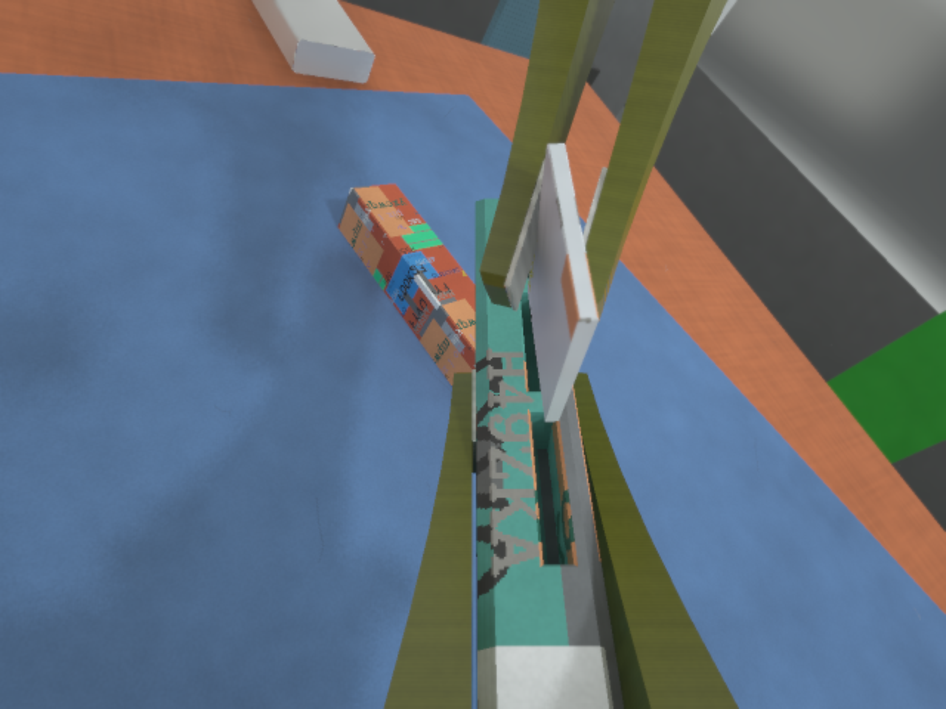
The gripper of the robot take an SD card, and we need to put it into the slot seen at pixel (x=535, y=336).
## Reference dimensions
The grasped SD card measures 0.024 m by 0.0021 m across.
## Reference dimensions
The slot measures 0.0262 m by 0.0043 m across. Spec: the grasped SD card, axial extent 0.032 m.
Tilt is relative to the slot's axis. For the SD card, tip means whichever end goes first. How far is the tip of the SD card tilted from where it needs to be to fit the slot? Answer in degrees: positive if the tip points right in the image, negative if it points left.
-2°
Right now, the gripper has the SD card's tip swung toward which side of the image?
Left
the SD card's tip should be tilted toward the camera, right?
yes
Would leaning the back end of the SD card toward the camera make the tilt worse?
Yes
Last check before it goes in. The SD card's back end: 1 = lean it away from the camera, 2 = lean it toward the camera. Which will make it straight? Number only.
1
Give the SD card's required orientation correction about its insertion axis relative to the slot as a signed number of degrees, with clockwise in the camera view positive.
4°
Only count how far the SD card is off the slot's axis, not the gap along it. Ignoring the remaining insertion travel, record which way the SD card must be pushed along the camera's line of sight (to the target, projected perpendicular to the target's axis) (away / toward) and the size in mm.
Away, 13 mm
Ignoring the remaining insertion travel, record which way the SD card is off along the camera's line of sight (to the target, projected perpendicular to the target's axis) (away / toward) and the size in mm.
Toward, 13 mm
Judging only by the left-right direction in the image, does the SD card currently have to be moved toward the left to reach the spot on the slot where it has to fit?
Yes
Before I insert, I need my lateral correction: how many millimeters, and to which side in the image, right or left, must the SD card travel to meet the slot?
2 mm, left
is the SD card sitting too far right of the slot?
yes
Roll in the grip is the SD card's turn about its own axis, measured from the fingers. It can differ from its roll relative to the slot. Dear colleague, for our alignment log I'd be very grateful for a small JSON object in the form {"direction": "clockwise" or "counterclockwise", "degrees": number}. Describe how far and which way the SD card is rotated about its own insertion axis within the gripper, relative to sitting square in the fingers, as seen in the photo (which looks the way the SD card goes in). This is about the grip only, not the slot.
{"direction": "counterclockwise", "degrees": 23}
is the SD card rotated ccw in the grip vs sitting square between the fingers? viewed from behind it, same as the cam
yes
